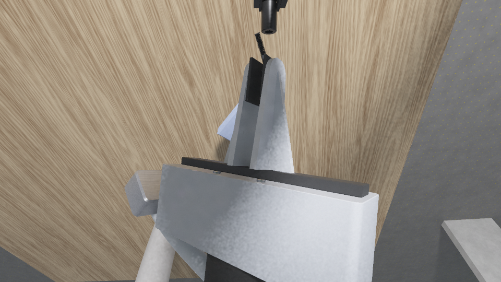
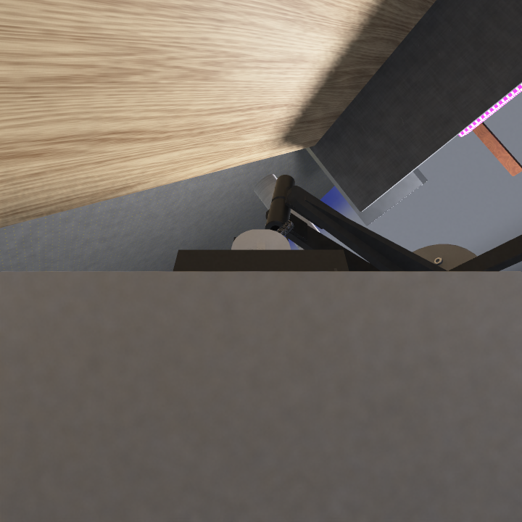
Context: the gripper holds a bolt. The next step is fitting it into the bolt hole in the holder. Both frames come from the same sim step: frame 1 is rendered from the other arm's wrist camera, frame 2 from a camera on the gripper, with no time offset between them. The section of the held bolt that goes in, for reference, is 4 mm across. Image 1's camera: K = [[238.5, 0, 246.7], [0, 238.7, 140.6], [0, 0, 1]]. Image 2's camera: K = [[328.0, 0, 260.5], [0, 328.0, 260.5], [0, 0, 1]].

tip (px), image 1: [256, 33]
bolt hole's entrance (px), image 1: [268, 31]
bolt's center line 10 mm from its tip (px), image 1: [261, 48]
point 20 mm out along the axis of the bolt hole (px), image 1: [268, 63]
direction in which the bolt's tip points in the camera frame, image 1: [-0.33, -0.83, -0.44]
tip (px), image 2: [290, 224]
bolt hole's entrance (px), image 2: [276, 230]
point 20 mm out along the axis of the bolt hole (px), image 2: [269, 262]
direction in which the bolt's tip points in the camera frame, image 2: [0.63, -0.58, 0.52]
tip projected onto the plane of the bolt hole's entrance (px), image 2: [290, 222]
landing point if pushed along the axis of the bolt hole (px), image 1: [256, 30]
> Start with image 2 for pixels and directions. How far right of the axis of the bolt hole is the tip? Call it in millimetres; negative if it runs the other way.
5.6
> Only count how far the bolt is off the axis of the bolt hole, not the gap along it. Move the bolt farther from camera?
Yes
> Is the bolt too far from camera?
No
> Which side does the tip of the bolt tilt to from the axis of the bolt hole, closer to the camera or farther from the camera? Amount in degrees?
closer, 5°
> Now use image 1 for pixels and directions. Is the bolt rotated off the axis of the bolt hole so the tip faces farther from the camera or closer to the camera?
closer
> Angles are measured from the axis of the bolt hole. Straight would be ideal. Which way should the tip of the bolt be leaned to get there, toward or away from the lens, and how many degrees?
Away from the lens, 24°
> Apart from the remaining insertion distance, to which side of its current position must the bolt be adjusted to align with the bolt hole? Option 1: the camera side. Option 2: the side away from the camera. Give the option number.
2
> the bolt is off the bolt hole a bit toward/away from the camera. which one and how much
toward, 2.3 mm
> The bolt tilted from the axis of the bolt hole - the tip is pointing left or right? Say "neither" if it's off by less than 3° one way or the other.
left
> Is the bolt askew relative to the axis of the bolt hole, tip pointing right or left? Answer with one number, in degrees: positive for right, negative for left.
-18
